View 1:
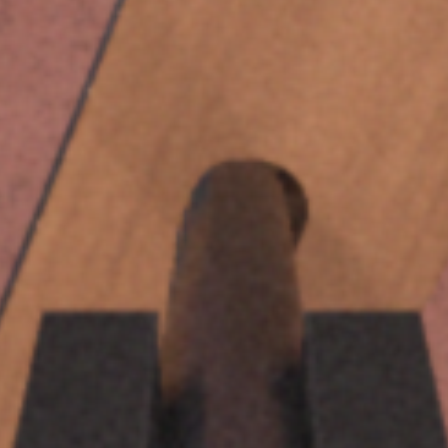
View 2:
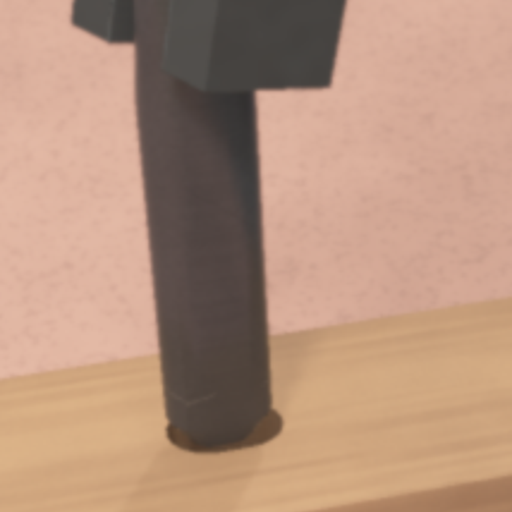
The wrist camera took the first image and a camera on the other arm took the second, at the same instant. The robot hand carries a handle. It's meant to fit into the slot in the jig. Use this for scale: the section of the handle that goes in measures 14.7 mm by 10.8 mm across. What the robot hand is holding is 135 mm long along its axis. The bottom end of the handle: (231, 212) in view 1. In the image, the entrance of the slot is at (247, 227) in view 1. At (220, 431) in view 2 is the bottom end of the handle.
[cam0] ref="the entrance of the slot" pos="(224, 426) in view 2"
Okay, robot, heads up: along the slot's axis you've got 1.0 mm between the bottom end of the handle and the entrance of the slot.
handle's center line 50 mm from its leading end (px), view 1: (231, 385)
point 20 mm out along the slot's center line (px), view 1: (254, 288)
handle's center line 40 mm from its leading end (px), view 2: (200, 157)
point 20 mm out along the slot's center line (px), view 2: (217, 296)
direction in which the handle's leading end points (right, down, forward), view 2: [0.06, 0.77, 0.64]
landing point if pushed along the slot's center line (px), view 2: (220, 437)
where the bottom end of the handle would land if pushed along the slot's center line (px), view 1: (231, 209)
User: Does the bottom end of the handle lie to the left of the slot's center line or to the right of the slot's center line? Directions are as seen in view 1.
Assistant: left
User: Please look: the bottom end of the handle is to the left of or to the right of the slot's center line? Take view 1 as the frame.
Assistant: left
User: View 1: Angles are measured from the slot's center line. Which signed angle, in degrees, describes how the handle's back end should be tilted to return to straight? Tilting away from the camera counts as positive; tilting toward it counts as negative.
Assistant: +2°
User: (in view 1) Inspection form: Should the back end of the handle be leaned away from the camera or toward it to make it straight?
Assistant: The back end should be leaned 2° away from the camera.
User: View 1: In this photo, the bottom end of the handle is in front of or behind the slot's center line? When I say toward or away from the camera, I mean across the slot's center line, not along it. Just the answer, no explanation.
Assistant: in front
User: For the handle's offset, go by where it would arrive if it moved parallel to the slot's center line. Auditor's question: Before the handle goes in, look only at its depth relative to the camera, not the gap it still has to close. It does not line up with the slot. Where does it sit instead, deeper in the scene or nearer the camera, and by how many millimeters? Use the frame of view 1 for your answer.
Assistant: Nearer the camera, 2.3 mm
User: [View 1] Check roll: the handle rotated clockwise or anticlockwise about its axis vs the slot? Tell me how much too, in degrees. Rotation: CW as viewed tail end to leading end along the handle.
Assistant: 0 degrees
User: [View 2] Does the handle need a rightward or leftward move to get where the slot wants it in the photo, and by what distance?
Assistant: Rightward, 0.6 mm
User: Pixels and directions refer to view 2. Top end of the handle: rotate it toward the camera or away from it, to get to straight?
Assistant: Away
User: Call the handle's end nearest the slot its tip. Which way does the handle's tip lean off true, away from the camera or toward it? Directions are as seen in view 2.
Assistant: Away
